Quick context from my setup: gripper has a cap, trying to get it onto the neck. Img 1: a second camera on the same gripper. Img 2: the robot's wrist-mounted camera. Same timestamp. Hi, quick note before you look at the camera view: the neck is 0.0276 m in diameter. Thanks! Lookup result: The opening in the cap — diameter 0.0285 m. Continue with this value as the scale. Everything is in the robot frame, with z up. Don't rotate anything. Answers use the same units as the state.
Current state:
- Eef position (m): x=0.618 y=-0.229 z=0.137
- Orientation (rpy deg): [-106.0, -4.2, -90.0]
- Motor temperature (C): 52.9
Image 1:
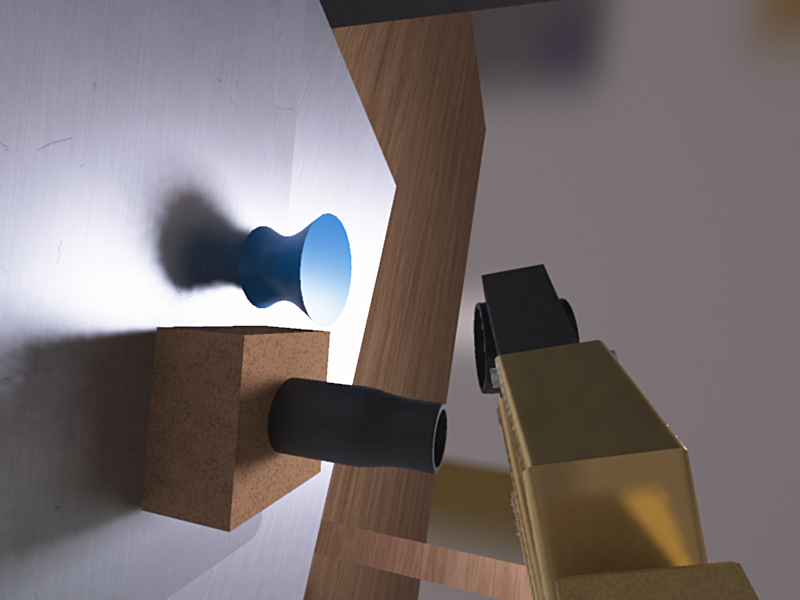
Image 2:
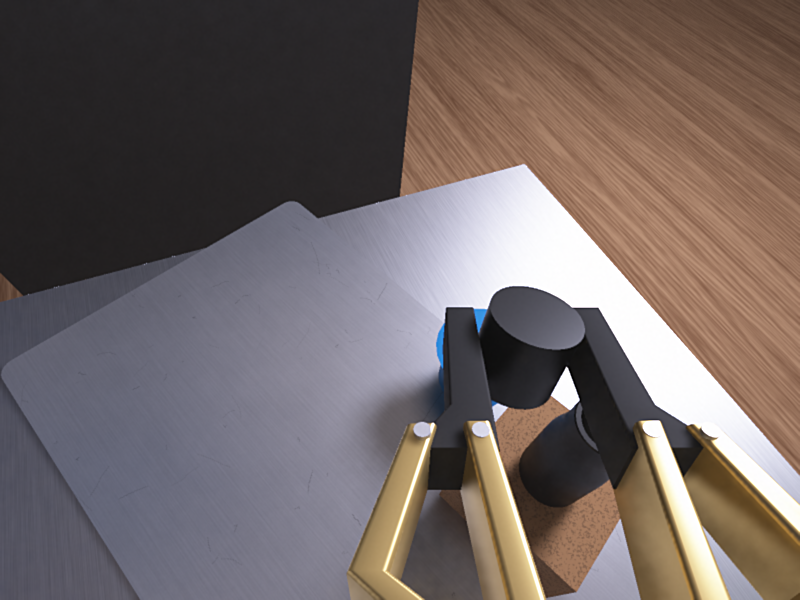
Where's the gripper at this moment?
x=0.618 y=-0.229 z=0.137
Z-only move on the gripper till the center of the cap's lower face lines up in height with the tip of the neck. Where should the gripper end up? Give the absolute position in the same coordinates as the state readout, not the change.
x=0.618 y=-0.229 z=0.121
